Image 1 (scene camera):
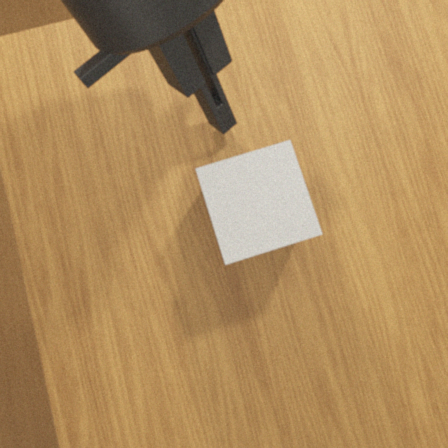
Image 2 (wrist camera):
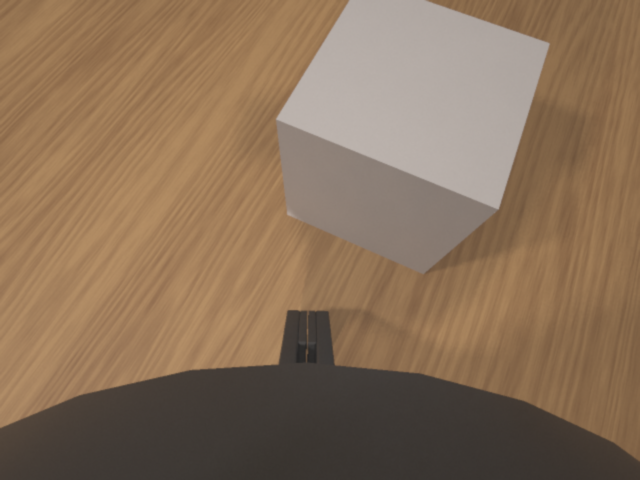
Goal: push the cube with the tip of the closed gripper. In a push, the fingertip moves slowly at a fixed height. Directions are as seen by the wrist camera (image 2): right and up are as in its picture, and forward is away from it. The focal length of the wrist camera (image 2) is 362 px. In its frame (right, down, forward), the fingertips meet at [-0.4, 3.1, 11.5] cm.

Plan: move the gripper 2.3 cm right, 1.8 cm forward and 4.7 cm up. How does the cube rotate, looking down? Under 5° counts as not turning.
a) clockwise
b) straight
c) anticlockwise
b

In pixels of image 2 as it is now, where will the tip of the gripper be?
[372, 198]

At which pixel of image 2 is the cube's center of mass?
[396, 143]

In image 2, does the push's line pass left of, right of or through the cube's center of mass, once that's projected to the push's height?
Through it
